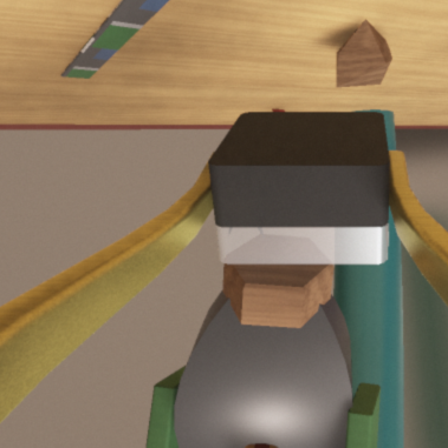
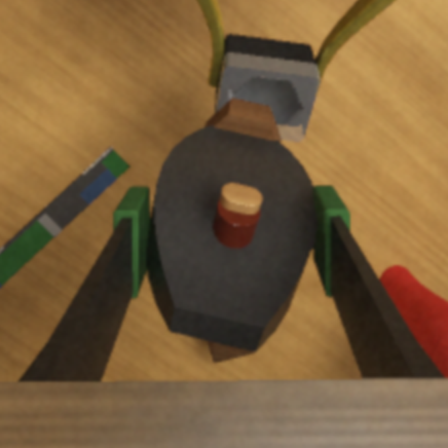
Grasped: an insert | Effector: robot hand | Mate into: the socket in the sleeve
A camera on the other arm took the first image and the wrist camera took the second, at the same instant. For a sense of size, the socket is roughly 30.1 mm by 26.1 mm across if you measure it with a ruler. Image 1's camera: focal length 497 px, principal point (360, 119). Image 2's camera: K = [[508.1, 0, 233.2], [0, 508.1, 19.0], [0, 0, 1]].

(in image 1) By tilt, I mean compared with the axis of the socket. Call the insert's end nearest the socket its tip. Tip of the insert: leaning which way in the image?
Right
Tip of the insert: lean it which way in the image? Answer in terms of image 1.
Left
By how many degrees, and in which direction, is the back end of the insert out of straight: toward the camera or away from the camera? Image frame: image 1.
3°, toward the camera
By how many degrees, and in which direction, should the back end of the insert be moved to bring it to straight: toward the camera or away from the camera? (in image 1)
3°, away from the camera
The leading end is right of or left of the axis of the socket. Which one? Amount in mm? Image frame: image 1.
left, 8.3 mm
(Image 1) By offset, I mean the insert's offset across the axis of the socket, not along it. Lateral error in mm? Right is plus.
-8.3 mm
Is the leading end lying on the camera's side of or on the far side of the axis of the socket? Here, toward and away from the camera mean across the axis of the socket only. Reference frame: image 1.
far side
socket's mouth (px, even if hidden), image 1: (309, 222)
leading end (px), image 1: (279, 258)
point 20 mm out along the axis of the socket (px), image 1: (312, 286)
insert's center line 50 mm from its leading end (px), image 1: (268, 404)
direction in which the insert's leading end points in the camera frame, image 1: [0.11, -0.96, -0.27]
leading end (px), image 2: (244, 127)
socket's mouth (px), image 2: (265, 105)
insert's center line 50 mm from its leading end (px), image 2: (230, 229)
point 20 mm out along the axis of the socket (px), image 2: (268, 140)
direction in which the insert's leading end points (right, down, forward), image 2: [0.10, -0.41, 0.90]
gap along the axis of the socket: 12.3 mm
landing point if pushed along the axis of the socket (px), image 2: (243, 107)
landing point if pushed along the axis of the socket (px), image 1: (277, 218)
